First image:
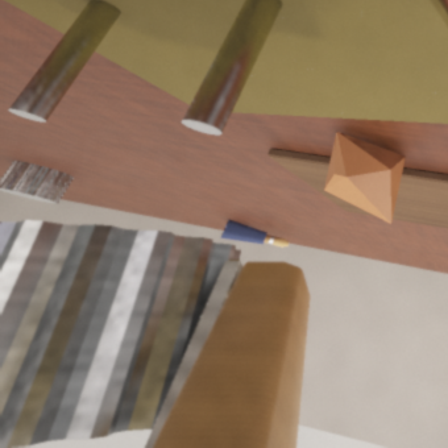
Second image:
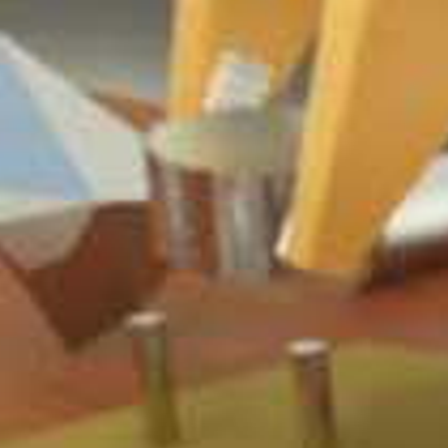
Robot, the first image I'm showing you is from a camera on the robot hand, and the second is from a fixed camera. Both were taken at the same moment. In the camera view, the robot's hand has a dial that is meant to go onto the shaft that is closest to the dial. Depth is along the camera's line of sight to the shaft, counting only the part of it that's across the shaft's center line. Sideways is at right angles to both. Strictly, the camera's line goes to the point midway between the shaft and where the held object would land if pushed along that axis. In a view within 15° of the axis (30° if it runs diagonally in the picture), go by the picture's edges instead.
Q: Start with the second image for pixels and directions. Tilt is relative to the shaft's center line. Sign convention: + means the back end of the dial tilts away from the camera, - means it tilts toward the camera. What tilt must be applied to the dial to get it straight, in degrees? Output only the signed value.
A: +9

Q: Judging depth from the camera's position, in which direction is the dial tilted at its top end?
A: Toward the camera's position

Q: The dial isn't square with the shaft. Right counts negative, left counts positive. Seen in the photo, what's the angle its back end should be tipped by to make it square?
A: 3°

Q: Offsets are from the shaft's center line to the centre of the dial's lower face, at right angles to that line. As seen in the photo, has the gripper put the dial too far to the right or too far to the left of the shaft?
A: It has put it too far to the left.

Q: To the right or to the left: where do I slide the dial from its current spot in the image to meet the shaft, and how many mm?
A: To the right, 3.3 mm

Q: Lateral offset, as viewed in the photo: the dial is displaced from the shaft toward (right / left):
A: Left

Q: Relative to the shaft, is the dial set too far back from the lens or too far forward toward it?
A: Too far back from the lens, 6.2 mm.

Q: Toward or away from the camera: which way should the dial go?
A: Toward the camera

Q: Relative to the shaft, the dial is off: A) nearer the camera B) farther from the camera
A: B
